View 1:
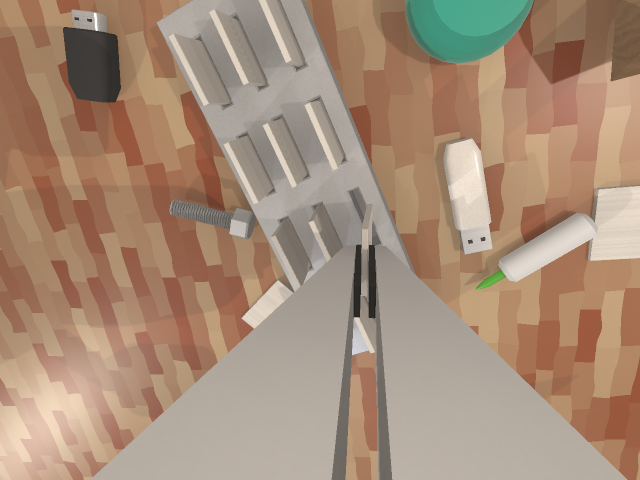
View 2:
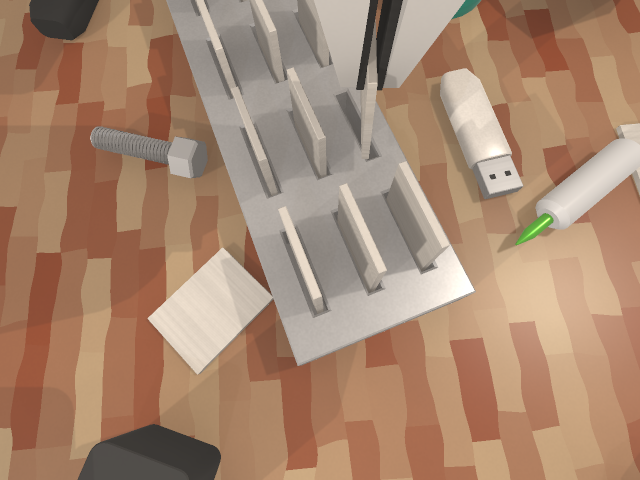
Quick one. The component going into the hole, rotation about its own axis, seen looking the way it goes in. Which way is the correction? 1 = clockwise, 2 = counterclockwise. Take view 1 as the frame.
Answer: 2
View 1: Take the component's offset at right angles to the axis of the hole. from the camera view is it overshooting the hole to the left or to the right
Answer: to the right
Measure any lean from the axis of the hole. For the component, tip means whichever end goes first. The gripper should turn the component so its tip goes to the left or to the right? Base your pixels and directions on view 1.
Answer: So the tip goes to the left.
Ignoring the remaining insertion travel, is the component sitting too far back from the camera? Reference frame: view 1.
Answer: Yes.
